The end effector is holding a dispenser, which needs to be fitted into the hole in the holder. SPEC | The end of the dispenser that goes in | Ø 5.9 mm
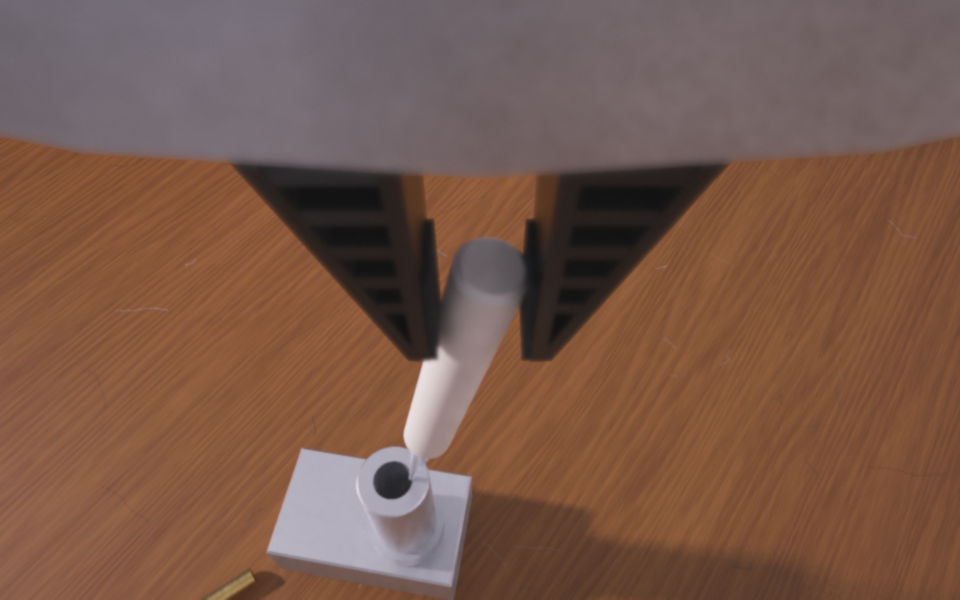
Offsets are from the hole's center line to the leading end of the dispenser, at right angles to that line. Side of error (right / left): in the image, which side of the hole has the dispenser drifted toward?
Right
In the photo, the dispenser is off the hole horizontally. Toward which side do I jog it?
The left side
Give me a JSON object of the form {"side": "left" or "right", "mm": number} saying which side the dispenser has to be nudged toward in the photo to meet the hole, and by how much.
{"side": "left", "mm": 4.6}
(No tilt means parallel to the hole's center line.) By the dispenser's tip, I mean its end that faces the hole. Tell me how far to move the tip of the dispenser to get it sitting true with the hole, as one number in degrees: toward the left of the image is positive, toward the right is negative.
-8°
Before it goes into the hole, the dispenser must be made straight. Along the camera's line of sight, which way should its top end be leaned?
Away from the camera
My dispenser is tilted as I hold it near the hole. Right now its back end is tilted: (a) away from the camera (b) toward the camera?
b
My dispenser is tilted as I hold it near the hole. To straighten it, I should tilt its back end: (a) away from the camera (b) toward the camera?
a
